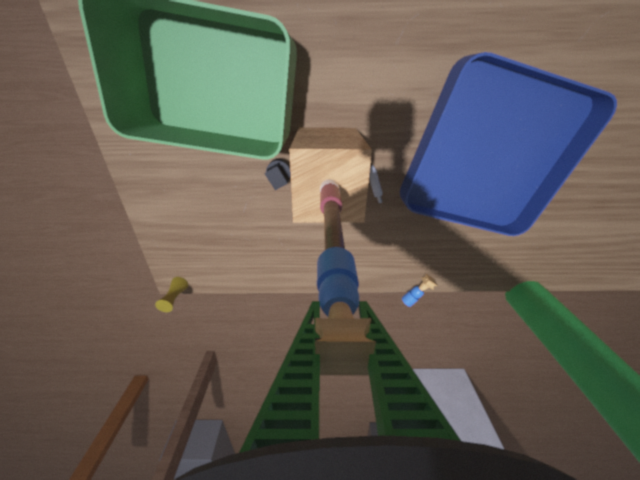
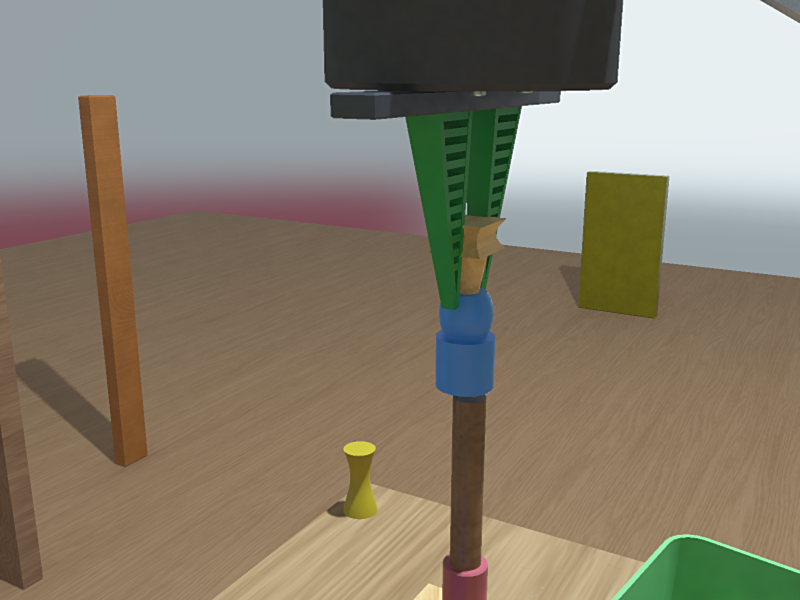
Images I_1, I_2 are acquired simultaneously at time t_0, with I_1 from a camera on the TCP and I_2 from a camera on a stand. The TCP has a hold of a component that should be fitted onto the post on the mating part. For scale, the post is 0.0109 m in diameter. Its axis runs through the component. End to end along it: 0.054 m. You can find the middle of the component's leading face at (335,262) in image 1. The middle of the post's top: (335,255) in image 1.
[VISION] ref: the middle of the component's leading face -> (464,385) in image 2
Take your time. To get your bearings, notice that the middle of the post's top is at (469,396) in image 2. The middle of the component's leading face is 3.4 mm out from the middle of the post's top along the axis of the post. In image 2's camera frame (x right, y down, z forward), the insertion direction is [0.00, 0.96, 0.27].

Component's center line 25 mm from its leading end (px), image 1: (338,297)
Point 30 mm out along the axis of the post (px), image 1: (338,296)
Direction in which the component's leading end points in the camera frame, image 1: [0.00, -0.51, 0.86]
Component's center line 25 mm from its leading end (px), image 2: (466,312)
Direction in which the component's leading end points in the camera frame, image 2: [0.00, 0.96, 0.26]
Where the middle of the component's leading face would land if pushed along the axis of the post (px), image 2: (464,395)
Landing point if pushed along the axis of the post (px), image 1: (335,258)
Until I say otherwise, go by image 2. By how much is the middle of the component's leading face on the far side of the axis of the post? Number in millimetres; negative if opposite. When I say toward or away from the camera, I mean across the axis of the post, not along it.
0.7
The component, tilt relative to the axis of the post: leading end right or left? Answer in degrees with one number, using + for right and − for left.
0
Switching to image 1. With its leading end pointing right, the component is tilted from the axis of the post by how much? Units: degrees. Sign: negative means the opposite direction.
0
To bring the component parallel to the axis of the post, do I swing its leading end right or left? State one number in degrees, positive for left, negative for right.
0
